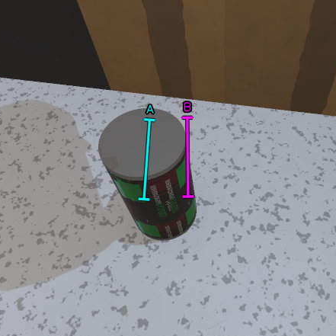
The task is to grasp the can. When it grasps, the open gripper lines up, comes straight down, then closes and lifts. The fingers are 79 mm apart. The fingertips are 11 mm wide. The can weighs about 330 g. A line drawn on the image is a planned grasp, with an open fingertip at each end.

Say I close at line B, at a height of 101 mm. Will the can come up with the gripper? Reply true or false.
false
